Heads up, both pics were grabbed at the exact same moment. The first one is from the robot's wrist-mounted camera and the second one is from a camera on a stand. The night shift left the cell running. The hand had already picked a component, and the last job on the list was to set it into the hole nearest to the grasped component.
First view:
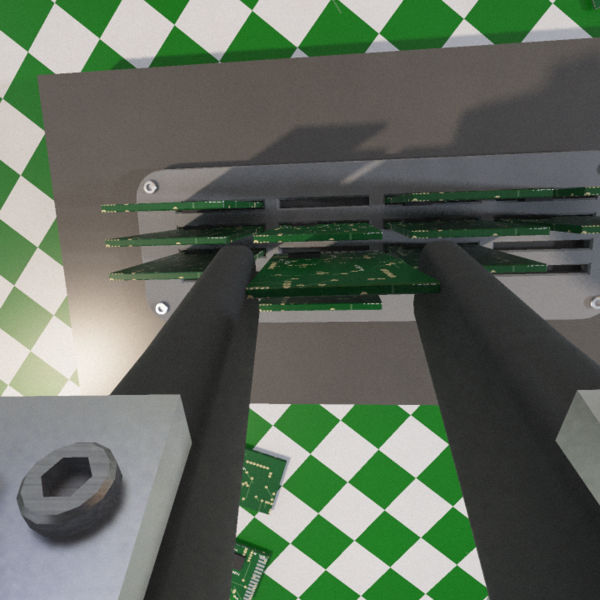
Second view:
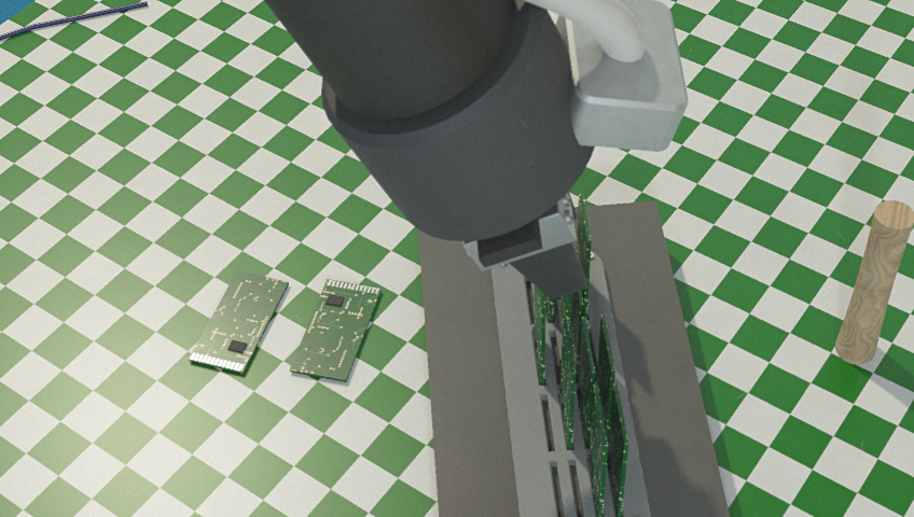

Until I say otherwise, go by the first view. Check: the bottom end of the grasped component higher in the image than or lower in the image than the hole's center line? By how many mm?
2 mm higher

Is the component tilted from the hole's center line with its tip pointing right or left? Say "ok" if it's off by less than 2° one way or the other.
Left

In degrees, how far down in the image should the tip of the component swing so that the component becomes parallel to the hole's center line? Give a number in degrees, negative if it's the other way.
-1

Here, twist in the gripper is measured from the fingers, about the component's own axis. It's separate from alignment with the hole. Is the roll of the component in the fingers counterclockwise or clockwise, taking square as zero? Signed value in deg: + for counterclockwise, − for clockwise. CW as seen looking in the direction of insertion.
1

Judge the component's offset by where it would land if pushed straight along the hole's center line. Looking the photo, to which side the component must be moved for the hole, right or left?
Left
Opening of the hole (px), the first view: [324, 250]
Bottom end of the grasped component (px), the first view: [326, 254]
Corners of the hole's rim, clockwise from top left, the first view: [280, 247], [369, 245], [369, 253], [280, 256]
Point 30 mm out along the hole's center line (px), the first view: [321, 261]
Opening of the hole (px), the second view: [556, 356]
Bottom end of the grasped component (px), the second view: [561, 317]
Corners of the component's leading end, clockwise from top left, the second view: [555, 290], [559, 290], [568, 344], [564, 344]
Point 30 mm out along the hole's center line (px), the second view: [557, 312]
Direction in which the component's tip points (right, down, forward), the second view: [0.02, 0.62, 0.79]
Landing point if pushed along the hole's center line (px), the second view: [560, 358]
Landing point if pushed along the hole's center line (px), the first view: [328, 245]

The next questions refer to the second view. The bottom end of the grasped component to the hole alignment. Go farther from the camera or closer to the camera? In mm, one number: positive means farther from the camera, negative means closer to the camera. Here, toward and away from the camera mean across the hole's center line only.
1

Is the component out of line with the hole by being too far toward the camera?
Yes
